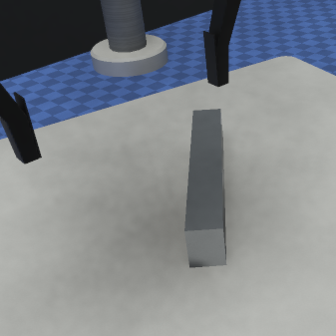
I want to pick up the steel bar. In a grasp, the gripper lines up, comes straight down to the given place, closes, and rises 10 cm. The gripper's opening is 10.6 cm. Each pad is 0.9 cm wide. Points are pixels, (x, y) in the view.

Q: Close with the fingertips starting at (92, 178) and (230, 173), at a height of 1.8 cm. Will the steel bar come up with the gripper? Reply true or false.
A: true
